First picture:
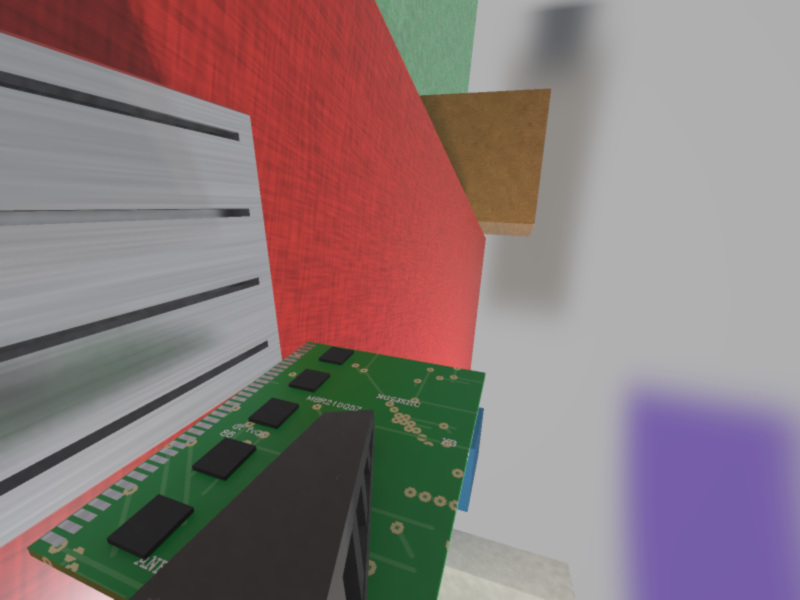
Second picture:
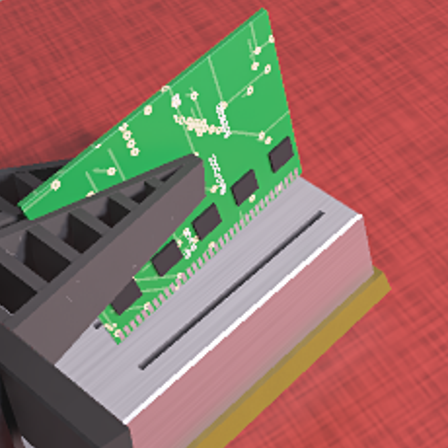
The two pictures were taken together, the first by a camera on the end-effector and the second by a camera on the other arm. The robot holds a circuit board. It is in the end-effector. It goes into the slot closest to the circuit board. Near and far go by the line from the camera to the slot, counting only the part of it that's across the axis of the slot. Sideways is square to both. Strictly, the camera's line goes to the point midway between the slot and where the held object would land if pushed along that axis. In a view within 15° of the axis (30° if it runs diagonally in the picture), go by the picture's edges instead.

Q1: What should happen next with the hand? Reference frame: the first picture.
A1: Tilt the circuit board's rear end 4.1° up in the image and 2.3° closer to the camera, pivoting on its leading end. Roll it 3.6° clockwise, as seen from its rear end. Move the circuit board 1.1 mm up in the image and 1.6 mm farther from the camera. Then guide it straight in.
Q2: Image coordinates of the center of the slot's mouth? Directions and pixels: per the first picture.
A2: (174, 394)
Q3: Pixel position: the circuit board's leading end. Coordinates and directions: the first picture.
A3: (222, 406)
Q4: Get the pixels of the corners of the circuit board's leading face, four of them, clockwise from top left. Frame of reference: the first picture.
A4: (38, 537), (305, 343), (305, 347), (41, 546)
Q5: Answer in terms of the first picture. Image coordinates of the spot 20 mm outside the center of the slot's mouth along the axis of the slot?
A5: (239, 404)
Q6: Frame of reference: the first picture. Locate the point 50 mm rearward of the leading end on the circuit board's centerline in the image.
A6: (437, 463)
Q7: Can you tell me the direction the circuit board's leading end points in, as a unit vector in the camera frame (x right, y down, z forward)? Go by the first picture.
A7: [-0.95, -0.12, 0.30]
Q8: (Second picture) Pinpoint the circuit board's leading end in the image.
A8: (213, 252)
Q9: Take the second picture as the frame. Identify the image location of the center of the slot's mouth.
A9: (235, 285)
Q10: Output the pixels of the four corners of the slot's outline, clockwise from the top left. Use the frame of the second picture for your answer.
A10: (138, 364), (318, 211), (323, 214), (144, 369)
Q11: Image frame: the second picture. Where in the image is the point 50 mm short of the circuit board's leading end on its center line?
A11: (158, 117)
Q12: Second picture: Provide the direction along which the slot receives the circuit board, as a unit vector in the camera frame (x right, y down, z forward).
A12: [0.11, 0.55, 0.83]
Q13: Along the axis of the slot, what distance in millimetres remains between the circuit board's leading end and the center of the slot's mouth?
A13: 16.9 mm
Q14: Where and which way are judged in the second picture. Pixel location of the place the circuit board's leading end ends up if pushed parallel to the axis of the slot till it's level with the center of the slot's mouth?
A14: (230, 290)
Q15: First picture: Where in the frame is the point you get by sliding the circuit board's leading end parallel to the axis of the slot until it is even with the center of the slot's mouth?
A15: (167, 397)
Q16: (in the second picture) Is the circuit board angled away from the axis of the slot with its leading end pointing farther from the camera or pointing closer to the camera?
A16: Farther
